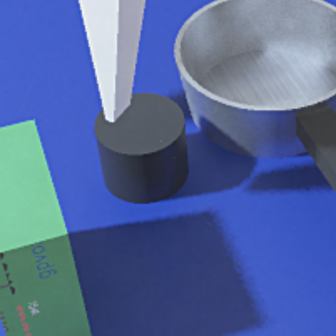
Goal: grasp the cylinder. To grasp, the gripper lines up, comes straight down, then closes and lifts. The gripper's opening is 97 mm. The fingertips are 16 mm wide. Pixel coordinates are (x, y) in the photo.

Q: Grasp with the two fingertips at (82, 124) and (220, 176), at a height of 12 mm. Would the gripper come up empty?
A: No
